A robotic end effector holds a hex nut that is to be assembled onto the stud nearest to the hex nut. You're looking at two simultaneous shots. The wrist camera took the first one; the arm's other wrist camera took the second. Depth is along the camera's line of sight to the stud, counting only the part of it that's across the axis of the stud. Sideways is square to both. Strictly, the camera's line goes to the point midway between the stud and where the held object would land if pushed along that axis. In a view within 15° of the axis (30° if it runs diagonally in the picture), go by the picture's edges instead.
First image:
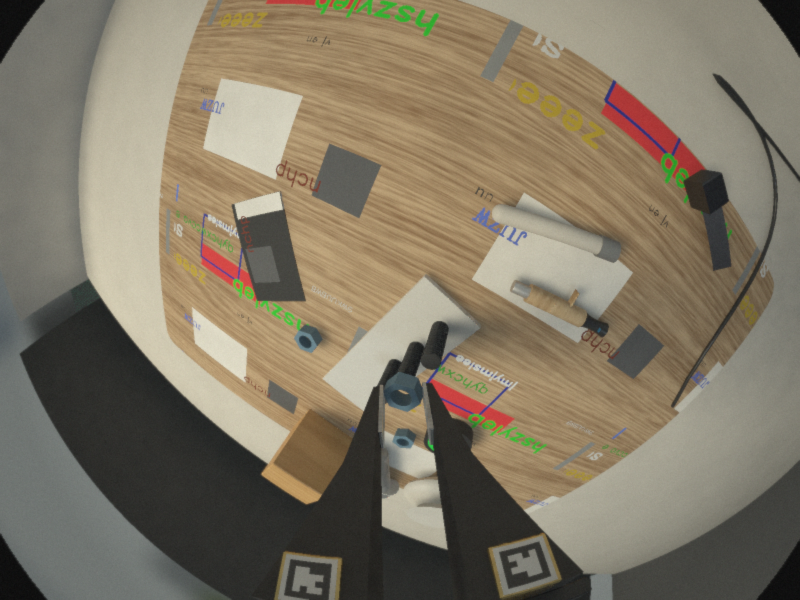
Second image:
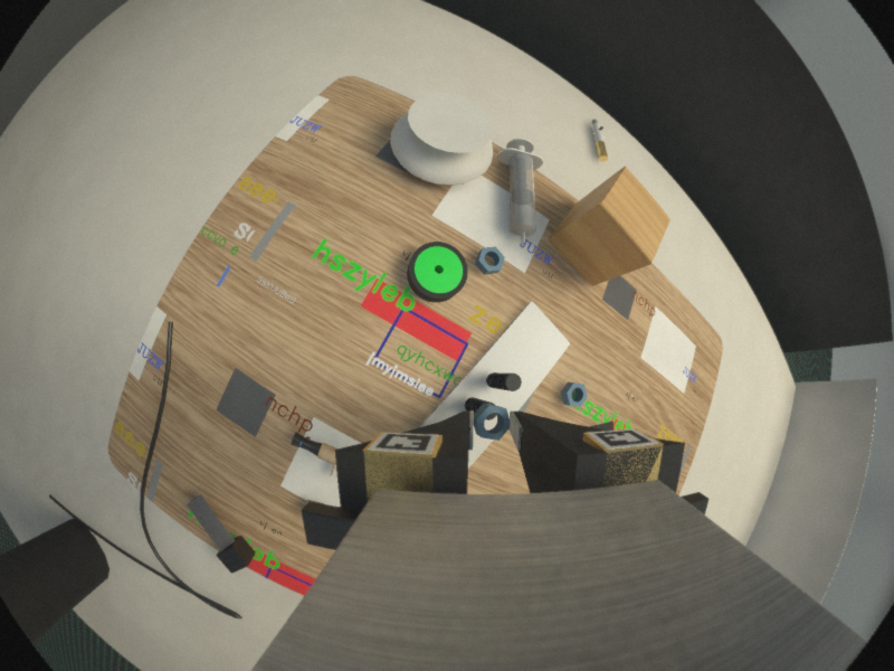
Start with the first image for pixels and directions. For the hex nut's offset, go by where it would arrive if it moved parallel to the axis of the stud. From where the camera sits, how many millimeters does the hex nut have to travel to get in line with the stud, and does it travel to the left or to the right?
2.2 mm, to the left
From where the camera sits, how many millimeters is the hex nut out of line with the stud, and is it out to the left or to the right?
2.2 mm, to the right
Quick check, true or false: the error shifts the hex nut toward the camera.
True
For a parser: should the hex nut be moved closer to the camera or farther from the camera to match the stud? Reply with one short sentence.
It should be moved farther from the camera.
